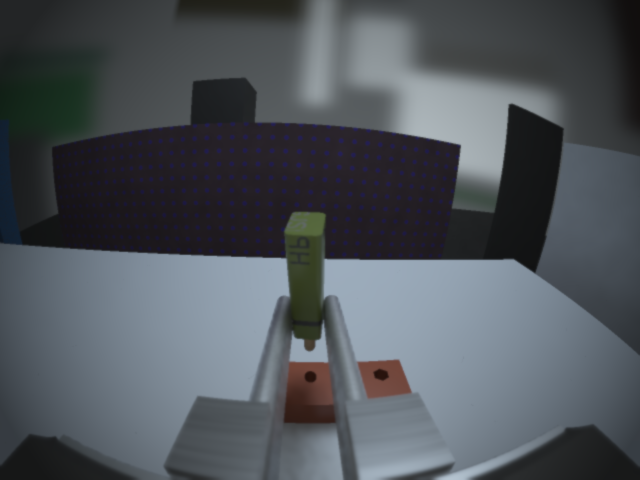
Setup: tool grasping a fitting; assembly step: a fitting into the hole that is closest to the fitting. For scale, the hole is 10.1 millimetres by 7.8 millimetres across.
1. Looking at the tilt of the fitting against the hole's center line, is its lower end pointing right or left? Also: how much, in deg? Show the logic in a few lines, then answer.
Lower end at (309, 345)
50 mm back along its center line: (307, 279)
If it were straight, that would be at (313, 269)
The difference has a component of 5.5 px left
At about 2.13 px/mm, that's 5.5 / 2.13 = 2.6 mm
Its rear end leans asin(2.6 / 50) = 3° that way, so its lower end points right
=> Right, 3 degrees
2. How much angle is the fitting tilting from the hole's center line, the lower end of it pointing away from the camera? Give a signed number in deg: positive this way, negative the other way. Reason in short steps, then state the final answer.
Lower end at (309, 345)
50 mm back along its center line: (307, 279)
If it were straight, that would be at (313, 269)
The difference has a component of 8.7 px towards the camera
At about 0.98 px/mm, that's 8.7 / 0.98 = 8.9 mm
Its rear end leans asin(8.9 / 50) = 10° that way, so its lower end points away from the camera
=> 10
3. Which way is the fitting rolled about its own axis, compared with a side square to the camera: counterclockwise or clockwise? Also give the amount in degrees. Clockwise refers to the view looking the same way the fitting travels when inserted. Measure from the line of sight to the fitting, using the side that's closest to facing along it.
Clockwise, 8 degrees
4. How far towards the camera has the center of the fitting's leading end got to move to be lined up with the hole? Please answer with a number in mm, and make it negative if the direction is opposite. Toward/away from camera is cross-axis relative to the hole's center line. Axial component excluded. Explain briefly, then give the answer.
Lower end at (309, 345), hole at (310, 376)
Gap along the axis ≈ 26.2 mm
Pushed straight in, it lands at (308, 374)
Its miss has a component of 1.8 px away from the camera
Scale that way ≈ 1.15 px/mm
Offset = 1.8 / 1.15 = 1.6 mm
=> 1.6
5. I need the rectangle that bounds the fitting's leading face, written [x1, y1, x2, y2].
[304, 340, 315, 351]
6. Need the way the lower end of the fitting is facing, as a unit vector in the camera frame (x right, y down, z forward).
[-0.02, 0.86, 0.51]
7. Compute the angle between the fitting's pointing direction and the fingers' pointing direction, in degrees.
69 degrees
